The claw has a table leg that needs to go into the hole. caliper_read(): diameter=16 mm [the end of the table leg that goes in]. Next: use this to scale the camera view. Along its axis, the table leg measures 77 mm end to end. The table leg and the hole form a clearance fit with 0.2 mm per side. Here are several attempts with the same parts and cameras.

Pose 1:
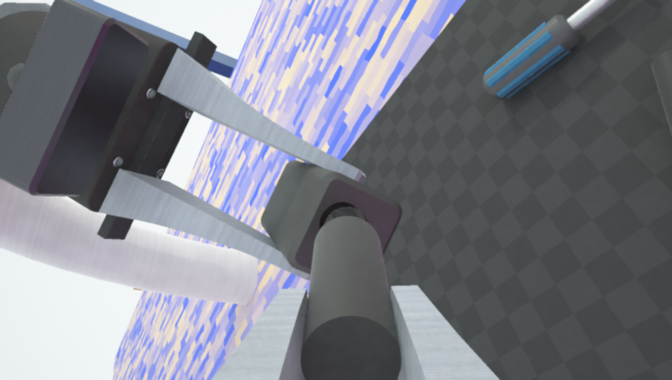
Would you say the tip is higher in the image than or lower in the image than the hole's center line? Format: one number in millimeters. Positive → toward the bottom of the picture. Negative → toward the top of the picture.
0.0
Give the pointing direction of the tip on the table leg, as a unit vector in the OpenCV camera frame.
[0.01, -0.21, 0.98]
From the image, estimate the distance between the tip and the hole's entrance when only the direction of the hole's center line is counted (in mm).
5.9 mm

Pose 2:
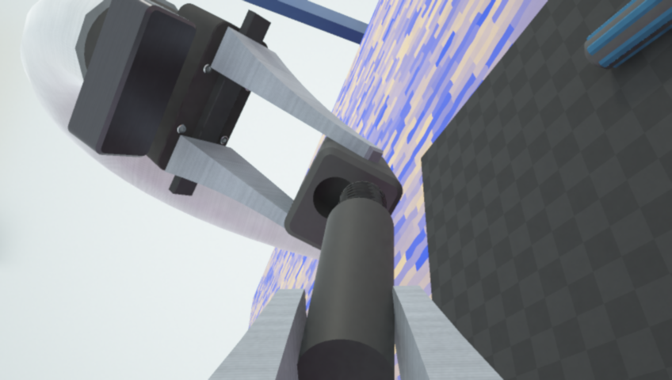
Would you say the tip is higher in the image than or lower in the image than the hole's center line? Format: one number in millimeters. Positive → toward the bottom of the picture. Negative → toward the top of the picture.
-2.2
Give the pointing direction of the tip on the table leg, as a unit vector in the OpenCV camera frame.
[0.10, -0.37, 0.92]
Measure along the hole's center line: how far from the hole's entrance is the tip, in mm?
Hard to tell from nearly end-on: roughly 5 to 22 mm. A look from the side would settle it.

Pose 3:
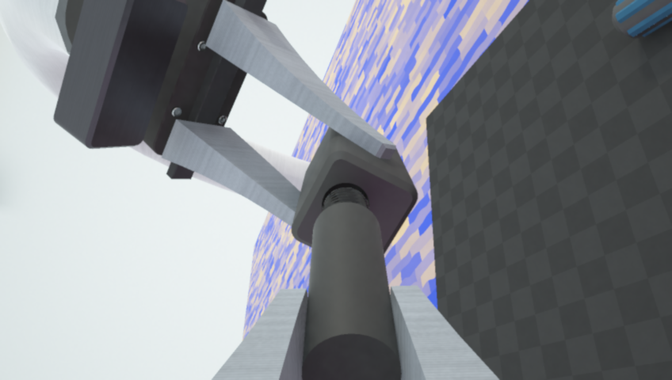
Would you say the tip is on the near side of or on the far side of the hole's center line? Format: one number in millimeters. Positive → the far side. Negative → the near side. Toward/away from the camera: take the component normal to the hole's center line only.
0.2
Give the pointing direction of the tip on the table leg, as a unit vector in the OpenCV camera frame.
[0.01, -0.33, 0.94]
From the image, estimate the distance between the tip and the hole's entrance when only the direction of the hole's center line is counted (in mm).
2.3 mm

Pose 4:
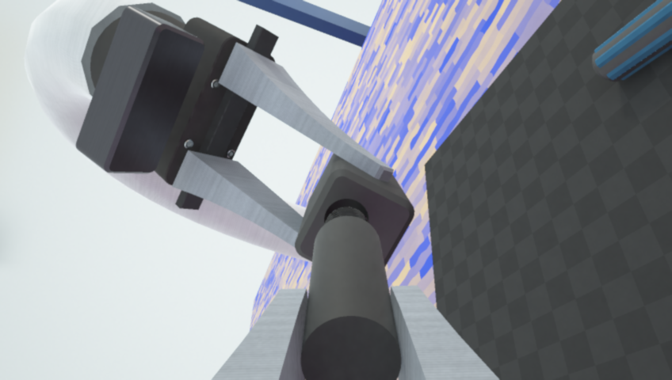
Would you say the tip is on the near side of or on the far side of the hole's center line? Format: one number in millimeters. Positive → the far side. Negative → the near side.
0.0
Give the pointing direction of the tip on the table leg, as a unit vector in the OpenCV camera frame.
[0.01, -0.21, 0.98]
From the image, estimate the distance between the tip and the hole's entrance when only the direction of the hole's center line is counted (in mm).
9.6 mm

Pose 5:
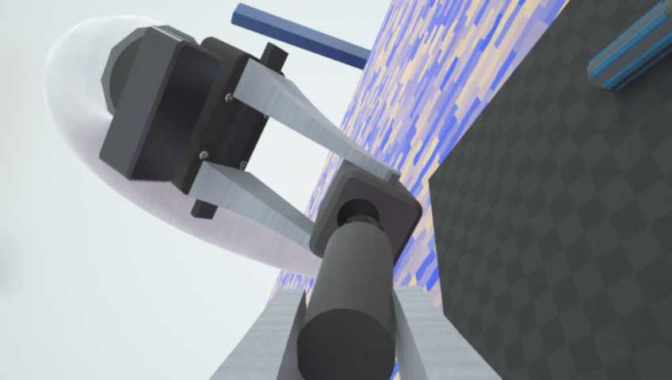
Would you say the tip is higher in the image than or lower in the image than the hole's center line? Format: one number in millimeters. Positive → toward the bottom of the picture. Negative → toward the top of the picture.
1.9
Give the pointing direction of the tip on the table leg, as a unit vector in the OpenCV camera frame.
[0.09, -0.16, 0.98]
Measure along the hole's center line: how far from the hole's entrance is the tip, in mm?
Hard to tell from nearly end-on: roughly 9 to 27 mm. A look from the side would settle it.

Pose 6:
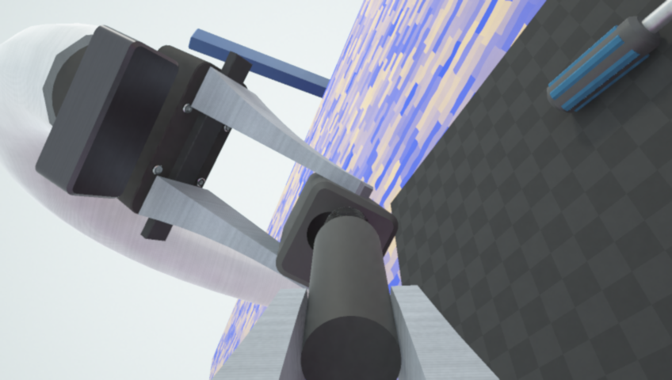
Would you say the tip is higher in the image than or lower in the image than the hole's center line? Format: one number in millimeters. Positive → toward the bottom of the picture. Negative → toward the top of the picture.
-3.1
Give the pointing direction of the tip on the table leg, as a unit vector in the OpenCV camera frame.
[0.01, -0.21, 0.98]
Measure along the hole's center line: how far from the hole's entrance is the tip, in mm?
Hard to tell from nearly end-on: roughly 0 to 13 mm. A look from the side would settle it.

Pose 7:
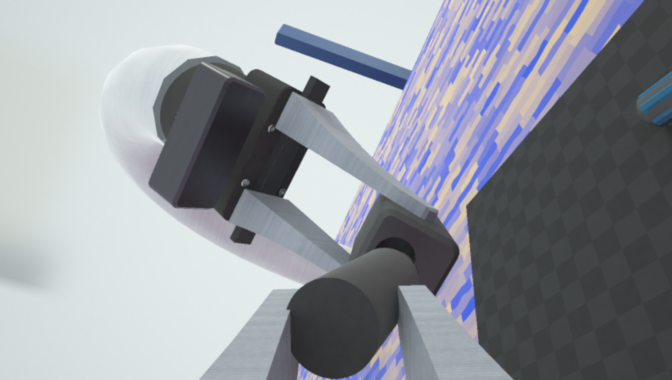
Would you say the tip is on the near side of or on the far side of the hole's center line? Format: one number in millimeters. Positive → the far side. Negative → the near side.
-0.1
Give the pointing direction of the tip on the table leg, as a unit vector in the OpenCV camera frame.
[0.27, 0.06, 0.96]
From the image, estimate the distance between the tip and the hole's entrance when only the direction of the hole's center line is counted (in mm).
19.7 mm

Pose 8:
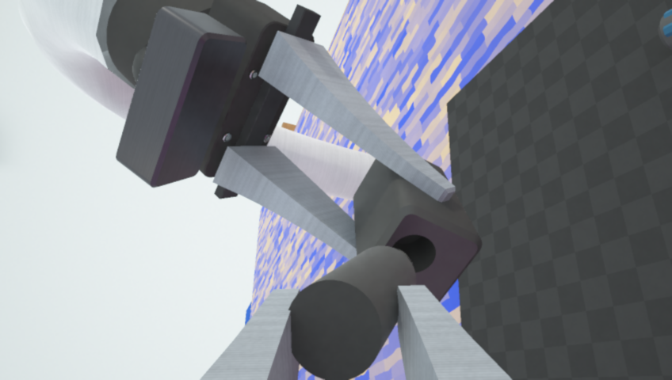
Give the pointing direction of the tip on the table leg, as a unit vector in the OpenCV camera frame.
[0.25, 0.04, 0.97]
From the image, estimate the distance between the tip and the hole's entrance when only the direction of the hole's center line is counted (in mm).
8.3 mm
